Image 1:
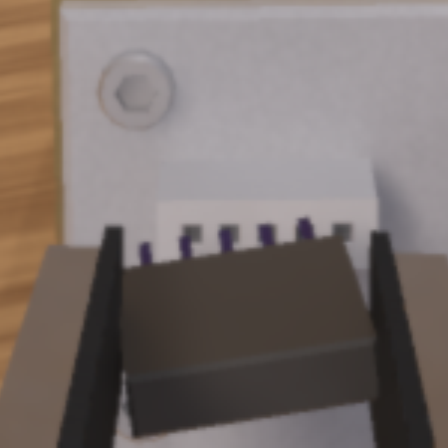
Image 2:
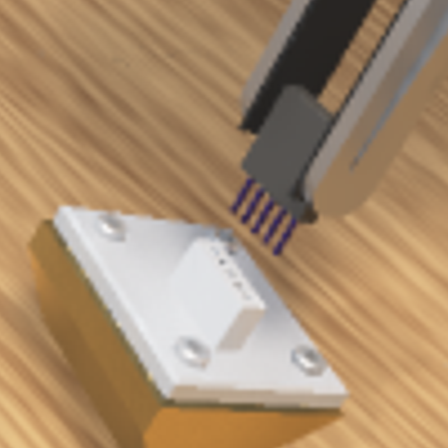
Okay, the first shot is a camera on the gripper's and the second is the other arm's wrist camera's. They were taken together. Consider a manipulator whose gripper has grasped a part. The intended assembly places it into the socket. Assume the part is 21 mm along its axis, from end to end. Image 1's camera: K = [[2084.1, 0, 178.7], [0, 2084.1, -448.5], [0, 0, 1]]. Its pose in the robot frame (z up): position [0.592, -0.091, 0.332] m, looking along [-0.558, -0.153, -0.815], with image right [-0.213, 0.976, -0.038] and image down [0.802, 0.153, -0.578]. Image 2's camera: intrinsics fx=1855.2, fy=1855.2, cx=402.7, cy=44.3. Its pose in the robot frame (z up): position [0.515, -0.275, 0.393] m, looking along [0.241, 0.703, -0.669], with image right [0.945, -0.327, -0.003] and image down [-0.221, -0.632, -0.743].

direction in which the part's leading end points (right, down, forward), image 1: [-0.06, -0.07, 1.00]
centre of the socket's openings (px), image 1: (267, 234)
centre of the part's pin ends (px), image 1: (224, 235)
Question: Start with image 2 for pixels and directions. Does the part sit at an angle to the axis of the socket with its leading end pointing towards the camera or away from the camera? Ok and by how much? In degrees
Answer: towards, 5 degrees
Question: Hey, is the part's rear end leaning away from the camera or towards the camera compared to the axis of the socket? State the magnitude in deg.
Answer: away, 5 degrees
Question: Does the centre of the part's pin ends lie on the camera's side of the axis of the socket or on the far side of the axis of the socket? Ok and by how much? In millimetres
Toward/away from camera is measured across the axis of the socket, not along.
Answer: camera's side, 4.4 mm
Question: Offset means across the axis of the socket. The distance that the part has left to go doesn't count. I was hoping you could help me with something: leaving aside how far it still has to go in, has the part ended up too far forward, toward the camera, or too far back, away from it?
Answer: forward
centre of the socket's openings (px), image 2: (230, 273)
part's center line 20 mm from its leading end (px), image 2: (323, 114)
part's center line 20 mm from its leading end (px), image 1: (254, 385)
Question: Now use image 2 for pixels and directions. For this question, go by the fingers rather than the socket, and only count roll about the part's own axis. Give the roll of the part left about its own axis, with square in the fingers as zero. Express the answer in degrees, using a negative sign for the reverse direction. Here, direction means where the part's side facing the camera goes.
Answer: -8
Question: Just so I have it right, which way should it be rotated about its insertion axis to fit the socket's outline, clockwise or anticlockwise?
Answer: Clockwise
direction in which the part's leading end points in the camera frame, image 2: [-0.50, 0.84, 0.21]
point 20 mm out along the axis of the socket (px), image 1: (271, 360)
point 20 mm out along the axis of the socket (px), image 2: (300, 164)
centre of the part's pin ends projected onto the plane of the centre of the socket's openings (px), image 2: (221, 283)
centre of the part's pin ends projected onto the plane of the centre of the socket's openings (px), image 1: (225, 185)
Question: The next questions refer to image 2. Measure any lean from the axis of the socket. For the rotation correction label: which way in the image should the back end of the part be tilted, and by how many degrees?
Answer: Right, 2°
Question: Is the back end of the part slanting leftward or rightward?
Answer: It slants leftward.
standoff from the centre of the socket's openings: 9.4 mm
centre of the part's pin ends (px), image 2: (254, 232)
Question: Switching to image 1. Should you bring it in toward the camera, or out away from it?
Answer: Out away from it
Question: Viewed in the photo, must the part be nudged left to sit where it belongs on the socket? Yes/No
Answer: No
